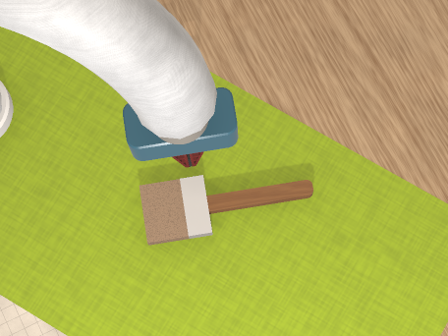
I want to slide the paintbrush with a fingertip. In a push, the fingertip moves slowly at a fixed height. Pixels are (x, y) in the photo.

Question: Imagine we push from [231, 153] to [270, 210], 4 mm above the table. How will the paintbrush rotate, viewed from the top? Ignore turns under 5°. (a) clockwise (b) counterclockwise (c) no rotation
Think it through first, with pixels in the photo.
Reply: In the photo, it goes mostly down.
The center of mass is at [205, 205].
The push's line passes right of the center of mass.
Pushing down, right of the center of mass, turns it clockwise.
Answer: a
